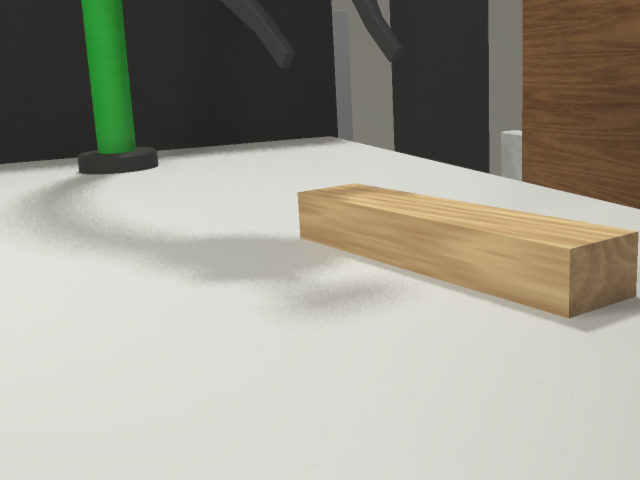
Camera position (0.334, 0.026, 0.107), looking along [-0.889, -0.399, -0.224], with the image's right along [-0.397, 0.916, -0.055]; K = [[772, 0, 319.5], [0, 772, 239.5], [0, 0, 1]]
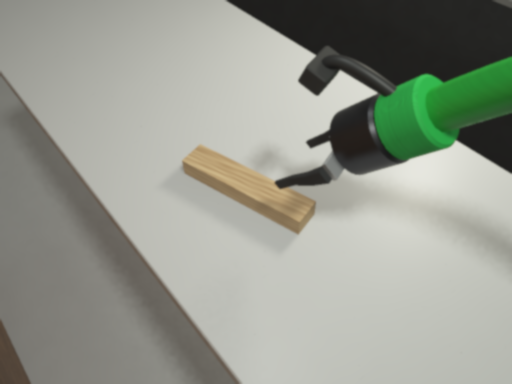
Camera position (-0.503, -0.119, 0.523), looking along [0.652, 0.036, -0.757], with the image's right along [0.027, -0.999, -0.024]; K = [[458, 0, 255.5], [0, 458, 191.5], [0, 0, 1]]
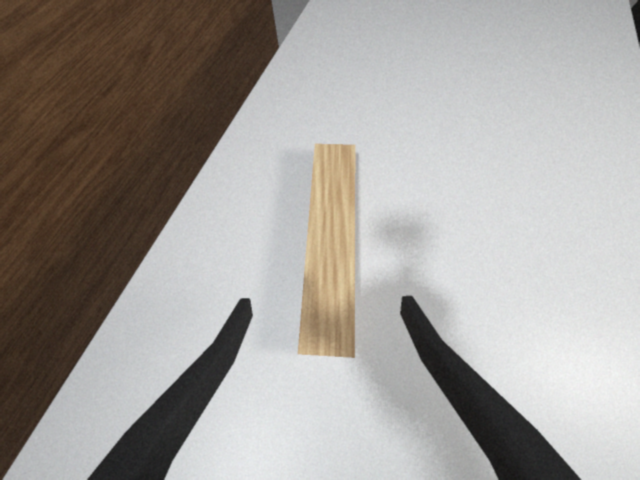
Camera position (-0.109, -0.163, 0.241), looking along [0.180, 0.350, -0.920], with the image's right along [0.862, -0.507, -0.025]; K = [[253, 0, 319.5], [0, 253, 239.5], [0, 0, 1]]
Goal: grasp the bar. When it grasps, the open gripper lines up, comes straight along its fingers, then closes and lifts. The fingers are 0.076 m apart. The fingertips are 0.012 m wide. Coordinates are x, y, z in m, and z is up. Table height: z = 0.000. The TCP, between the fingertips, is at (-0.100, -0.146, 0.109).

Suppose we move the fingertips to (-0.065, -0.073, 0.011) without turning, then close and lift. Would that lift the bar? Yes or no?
Yes

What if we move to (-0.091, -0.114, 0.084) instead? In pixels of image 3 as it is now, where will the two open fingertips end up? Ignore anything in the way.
(253, 263) and (370, 261)

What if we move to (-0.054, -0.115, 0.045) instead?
(307, 257) and (400, 255)

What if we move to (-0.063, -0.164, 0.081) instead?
(329, 308) and (454, 307)

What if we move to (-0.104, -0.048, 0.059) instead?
(214, 214) and (305, 212)
